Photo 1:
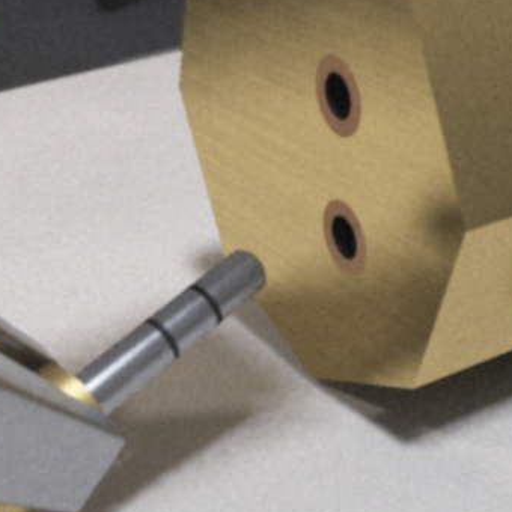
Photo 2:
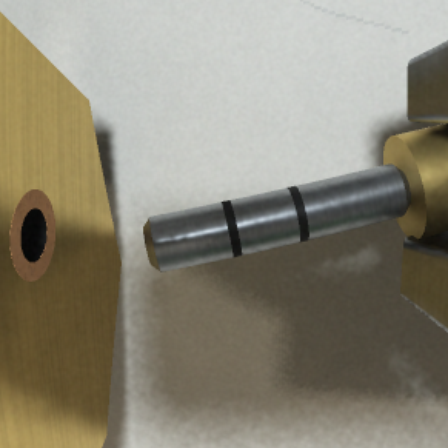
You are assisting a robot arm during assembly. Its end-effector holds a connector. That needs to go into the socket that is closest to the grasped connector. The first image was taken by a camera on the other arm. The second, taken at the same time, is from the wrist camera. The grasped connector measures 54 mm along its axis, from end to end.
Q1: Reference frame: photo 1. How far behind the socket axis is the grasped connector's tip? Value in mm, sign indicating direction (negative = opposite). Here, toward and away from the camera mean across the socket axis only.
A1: 0.0

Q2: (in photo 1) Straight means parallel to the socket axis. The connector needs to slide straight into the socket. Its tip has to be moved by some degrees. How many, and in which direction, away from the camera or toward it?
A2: 3 degrees, toward the camera.

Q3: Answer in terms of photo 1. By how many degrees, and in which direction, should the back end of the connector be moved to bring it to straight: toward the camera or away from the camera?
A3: 3°, away from the camera

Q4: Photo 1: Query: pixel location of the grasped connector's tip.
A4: (254, 264)

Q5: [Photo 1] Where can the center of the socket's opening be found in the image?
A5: (344, 237)

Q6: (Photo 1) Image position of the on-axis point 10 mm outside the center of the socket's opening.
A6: (282, 256)

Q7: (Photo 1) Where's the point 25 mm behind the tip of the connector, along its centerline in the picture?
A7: (111, 378)

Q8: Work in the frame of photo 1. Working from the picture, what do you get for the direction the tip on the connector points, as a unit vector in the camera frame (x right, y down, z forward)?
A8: [0.66, -0.57, 0.48]

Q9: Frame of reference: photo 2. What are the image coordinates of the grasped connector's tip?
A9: (147, 246)

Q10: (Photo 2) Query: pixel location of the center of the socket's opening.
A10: (34, 235)

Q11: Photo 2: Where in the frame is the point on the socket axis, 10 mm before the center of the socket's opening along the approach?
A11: (110, 242)

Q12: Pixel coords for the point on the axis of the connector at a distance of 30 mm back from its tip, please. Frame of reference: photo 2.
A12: (403, 188)

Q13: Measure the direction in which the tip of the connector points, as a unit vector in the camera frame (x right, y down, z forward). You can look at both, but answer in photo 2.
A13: [-0.98, 0.20, -0.10]

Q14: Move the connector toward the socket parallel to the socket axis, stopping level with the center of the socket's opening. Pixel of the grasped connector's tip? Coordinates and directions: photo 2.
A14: (34, 235)

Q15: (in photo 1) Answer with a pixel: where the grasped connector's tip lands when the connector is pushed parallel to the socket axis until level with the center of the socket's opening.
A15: (344, 237)

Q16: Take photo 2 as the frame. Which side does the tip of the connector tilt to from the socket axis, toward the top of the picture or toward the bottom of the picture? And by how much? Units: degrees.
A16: down, 15°

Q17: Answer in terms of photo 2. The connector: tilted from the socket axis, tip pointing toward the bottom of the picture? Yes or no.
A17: yes
